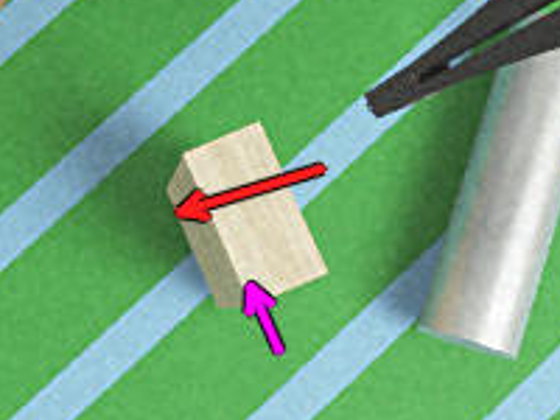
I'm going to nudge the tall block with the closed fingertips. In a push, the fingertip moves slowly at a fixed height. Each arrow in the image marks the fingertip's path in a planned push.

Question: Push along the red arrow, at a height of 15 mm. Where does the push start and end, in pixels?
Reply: From [321, 168] to [181, 211]

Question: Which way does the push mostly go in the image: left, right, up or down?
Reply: left

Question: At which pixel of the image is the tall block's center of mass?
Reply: [236, 225]

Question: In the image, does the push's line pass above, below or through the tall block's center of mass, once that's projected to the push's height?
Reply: Above it

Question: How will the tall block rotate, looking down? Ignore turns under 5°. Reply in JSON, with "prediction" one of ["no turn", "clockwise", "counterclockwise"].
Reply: {"prediction": "counterclockwise"}
